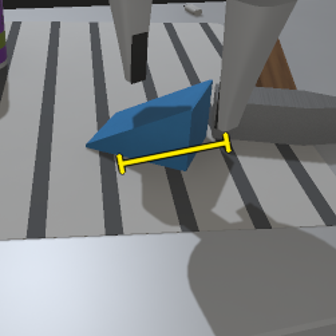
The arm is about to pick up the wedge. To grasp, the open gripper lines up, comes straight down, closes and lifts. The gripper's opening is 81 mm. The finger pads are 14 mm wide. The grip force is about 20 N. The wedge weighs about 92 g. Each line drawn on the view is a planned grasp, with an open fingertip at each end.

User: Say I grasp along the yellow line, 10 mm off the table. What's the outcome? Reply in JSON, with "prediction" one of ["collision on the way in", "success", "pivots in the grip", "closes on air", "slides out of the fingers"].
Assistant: {"prediction": "slides out of the fingers"}
